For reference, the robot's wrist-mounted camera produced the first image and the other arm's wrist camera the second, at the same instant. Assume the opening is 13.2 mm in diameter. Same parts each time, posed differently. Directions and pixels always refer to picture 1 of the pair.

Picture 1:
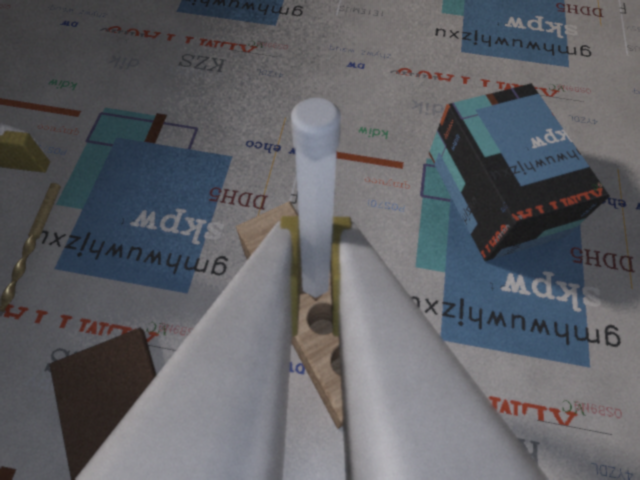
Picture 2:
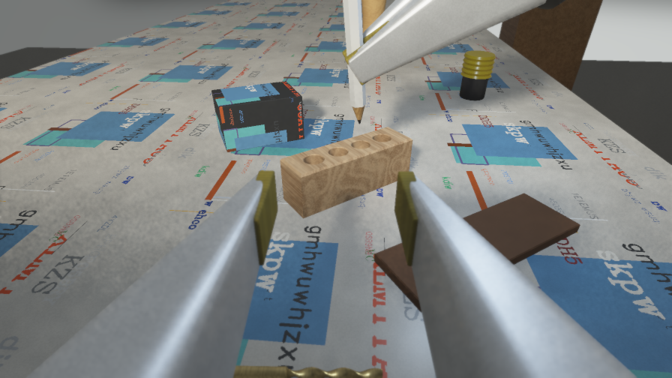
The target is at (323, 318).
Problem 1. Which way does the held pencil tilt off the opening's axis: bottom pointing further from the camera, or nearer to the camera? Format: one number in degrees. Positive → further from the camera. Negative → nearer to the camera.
-5

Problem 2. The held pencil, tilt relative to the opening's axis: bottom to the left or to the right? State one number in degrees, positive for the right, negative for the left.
1
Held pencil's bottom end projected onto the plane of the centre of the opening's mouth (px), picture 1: (315, 313)
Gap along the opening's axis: 16.9 mm

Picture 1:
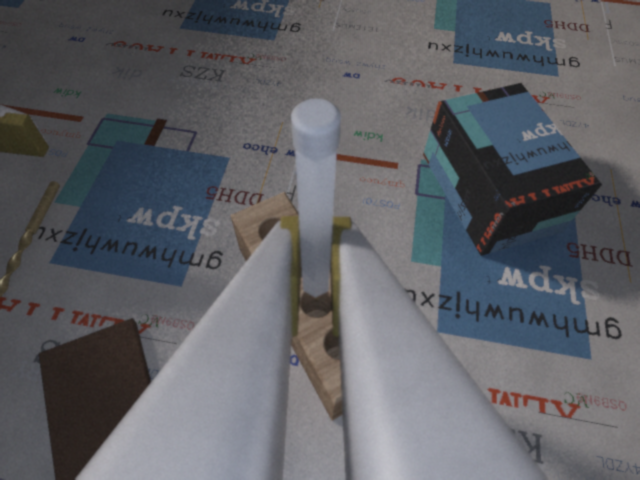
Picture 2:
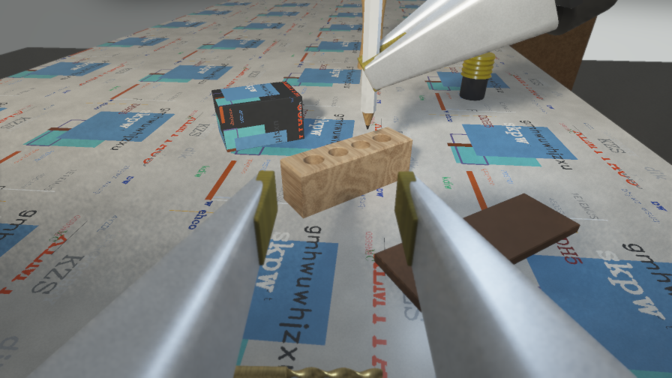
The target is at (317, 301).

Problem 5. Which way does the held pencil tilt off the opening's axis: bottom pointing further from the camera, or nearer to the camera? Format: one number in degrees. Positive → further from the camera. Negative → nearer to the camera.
0

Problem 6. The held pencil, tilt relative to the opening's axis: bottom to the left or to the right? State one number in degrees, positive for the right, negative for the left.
0
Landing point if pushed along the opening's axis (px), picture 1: (315, 311)
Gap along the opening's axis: 11.5 mm

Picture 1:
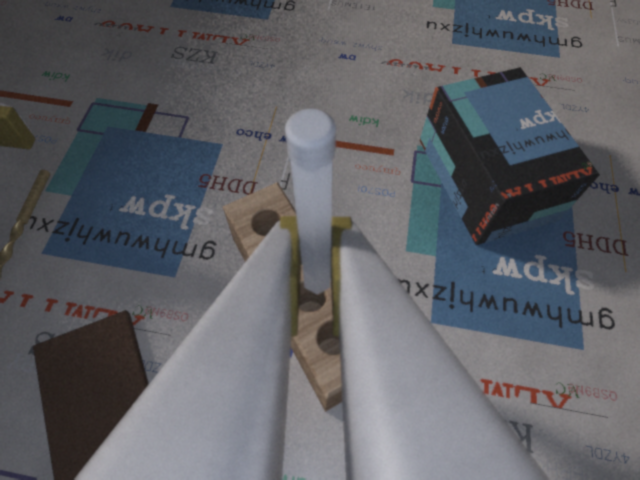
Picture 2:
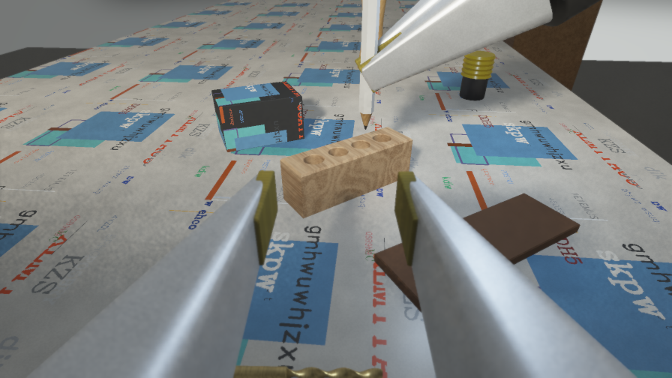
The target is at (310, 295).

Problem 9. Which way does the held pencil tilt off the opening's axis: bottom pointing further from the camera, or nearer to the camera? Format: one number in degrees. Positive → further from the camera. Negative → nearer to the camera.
0

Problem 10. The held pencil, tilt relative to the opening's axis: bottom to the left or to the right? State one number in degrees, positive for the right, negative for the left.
1
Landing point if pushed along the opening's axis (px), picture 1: (318, 304)
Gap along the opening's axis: 9.8 mm

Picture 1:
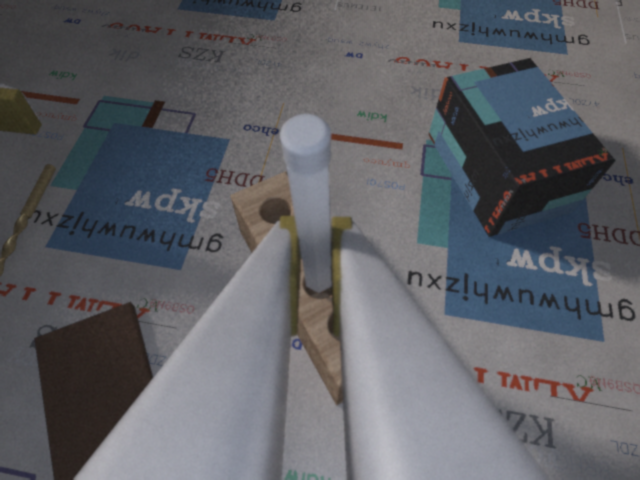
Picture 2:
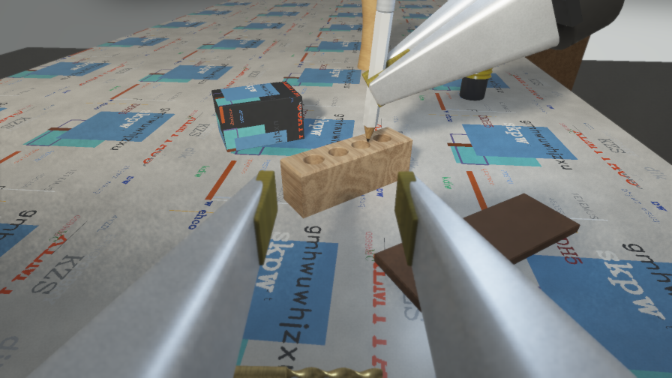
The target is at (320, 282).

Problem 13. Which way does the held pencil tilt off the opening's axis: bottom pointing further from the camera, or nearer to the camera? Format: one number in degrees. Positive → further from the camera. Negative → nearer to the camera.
4

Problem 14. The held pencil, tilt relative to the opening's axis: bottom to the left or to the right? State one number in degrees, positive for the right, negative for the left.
2
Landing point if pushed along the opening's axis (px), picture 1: (320, 294)
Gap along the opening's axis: 1.7 mm

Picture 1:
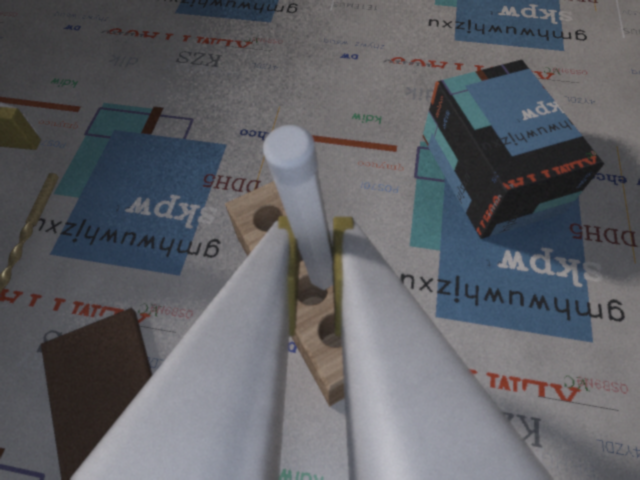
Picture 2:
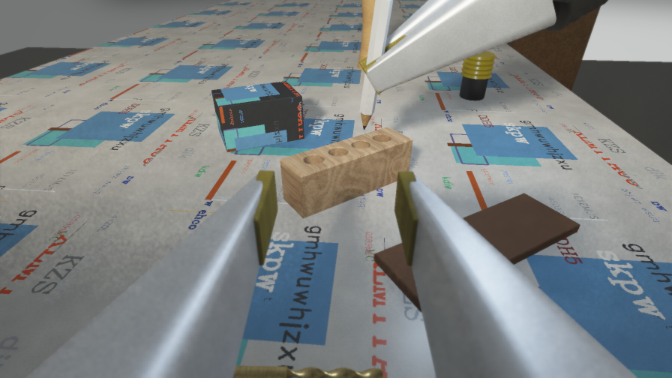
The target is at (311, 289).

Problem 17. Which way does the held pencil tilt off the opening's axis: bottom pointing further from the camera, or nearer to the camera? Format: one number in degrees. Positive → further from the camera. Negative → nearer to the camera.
5

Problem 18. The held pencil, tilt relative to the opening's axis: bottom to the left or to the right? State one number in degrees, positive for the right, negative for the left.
5
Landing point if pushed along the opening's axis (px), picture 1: (327, 296)
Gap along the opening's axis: 8.5 mm
